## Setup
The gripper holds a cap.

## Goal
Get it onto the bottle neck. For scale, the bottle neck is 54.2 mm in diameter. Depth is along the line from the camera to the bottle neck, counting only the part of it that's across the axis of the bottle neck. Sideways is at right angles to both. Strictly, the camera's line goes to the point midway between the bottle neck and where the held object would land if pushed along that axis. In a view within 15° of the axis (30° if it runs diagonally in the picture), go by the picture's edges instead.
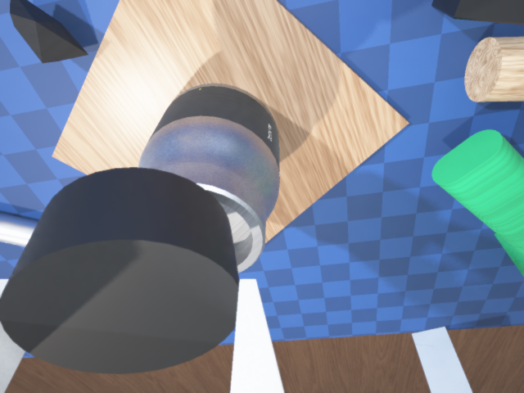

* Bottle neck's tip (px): (196, 239)
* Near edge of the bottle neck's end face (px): (214, 191)
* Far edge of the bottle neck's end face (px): (181, 276)
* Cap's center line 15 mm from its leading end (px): (137, 278)
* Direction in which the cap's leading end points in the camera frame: [-0.18, -0.61, 0.77]
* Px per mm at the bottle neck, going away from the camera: 1.7
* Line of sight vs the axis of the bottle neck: 49 degrees
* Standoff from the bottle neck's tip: 16.3 mm
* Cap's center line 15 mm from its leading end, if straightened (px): (126, 280)
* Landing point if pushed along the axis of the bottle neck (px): (156, 208)

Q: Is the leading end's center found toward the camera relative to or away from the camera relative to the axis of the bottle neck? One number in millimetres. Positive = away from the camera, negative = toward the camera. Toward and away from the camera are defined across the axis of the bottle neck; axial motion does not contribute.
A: -10.5

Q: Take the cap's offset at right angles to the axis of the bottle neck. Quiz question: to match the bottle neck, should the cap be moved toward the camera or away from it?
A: Away from it

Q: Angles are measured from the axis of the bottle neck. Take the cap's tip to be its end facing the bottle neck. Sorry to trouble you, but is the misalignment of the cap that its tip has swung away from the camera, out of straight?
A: Yes

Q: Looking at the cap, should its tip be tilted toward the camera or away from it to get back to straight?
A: toward

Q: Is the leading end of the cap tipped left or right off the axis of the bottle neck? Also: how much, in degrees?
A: Left, 11 degrees

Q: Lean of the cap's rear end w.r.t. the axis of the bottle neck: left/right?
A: Right

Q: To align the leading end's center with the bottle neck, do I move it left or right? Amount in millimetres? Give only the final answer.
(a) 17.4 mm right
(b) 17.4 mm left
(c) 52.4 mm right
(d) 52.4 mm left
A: a

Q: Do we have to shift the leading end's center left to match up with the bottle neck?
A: No
